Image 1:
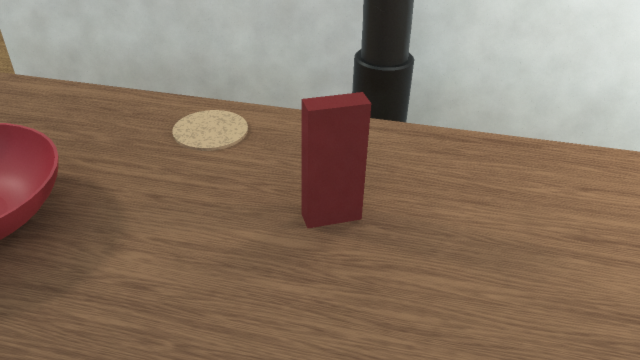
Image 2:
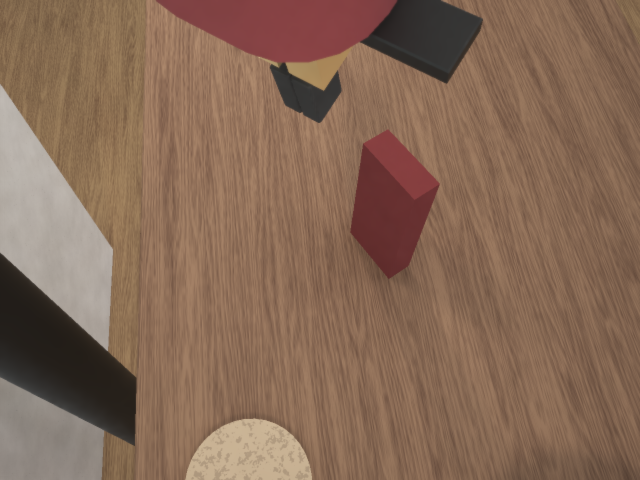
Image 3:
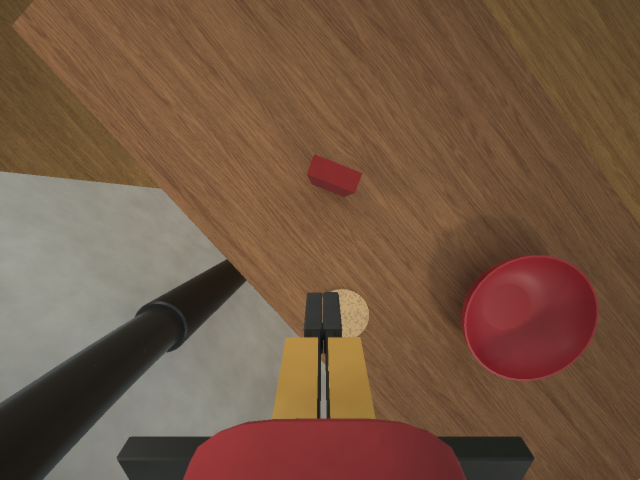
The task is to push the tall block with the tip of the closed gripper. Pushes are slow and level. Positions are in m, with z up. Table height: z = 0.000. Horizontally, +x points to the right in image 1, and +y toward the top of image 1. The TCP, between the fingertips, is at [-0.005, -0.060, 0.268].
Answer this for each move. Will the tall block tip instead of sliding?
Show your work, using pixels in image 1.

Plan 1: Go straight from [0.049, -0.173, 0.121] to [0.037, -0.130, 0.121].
Center of mass: [333, 163]
Path: [349, 129] to [333, 104]
The push is 0.121 m up, and the edge of the base is 0.011 m past the center of mass.
Tipping takes table friction over about 0.1, and most tables have more.
Answer: Yes
